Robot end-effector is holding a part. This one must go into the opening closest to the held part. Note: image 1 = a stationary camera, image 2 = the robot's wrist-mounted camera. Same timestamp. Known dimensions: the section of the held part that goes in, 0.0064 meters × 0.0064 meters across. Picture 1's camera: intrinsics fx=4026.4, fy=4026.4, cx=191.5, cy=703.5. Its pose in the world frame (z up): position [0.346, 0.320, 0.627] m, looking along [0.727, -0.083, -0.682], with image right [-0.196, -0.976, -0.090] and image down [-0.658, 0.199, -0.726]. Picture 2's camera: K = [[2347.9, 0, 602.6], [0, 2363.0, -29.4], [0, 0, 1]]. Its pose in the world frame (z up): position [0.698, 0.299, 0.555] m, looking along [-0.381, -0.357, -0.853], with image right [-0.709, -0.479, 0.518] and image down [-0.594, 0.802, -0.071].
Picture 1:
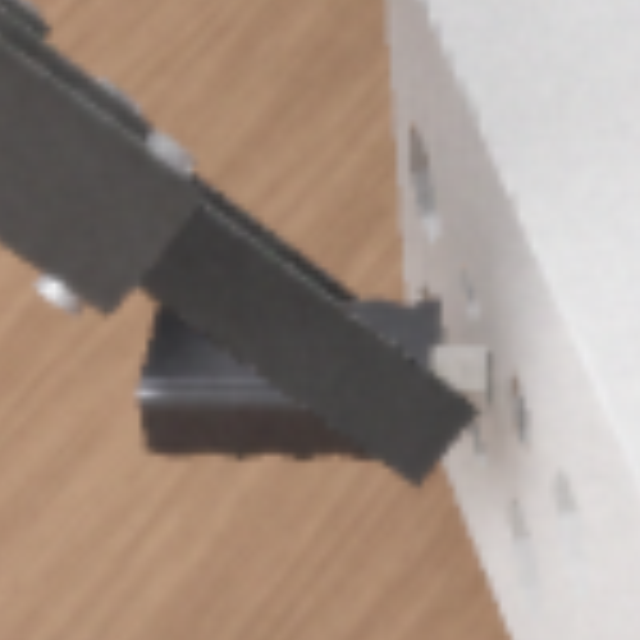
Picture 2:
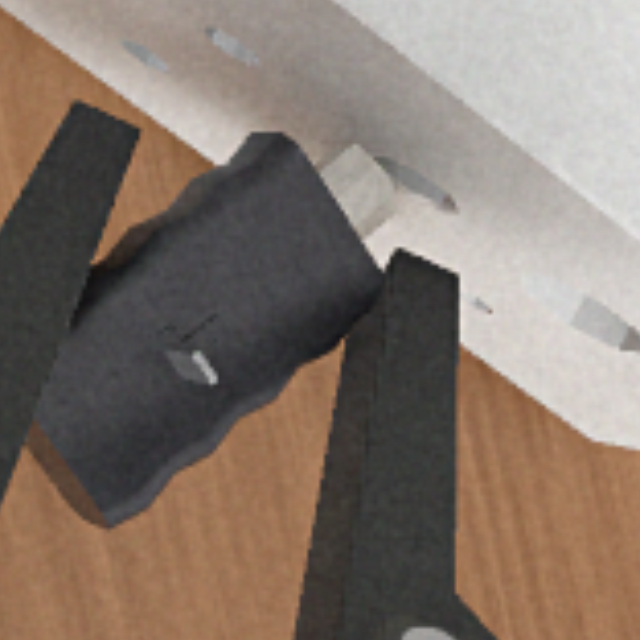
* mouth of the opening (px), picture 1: (518, 409)
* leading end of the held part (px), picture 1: (489, 380)
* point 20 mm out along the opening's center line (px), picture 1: (308, 451)
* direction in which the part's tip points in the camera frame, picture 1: [0.99, 0.03, -0.17]
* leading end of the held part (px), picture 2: (370, 176)
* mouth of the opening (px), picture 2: (414, 185)
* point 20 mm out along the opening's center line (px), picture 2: (279, 408)
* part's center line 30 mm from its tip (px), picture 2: (60, 429)
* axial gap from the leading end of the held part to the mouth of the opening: 2 mm
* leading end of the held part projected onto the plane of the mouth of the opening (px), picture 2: (382, 156)
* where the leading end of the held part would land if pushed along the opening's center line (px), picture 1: (507, 377)
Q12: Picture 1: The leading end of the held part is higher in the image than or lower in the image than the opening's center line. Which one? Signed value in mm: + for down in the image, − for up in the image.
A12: -3
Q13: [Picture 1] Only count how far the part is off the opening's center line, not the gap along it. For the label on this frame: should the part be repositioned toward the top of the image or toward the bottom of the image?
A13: Bottom
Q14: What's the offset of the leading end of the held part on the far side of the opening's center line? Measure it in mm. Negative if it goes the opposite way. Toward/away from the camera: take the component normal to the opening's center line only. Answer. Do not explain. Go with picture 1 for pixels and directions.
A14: 2
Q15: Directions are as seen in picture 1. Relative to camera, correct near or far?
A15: Near
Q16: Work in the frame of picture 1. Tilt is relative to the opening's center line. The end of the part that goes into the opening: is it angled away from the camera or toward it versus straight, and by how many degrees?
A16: Toward the camera, 15.5°
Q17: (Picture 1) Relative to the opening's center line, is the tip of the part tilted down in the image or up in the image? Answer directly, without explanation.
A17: down
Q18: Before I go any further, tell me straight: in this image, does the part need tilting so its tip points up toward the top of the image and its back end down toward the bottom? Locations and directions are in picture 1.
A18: Yes
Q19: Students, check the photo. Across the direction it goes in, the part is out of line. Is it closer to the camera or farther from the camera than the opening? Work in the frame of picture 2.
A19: Closer
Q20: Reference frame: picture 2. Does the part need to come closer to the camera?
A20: No.
